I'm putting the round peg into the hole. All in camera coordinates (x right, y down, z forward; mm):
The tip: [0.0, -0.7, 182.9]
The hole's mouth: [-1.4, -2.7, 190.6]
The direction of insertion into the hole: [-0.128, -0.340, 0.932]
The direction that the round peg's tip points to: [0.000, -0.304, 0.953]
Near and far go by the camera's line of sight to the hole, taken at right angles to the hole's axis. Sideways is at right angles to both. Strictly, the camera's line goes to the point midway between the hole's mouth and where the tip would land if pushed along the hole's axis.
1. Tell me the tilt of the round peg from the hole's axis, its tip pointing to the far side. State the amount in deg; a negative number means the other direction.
5
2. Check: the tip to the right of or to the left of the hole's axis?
right
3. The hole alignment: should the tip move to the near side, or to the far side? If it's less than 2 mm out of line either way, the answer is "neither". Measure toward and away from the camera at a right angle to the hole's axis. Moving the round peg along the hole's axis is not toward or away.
neither
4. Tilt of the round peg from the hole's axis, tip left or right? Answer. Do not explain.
right
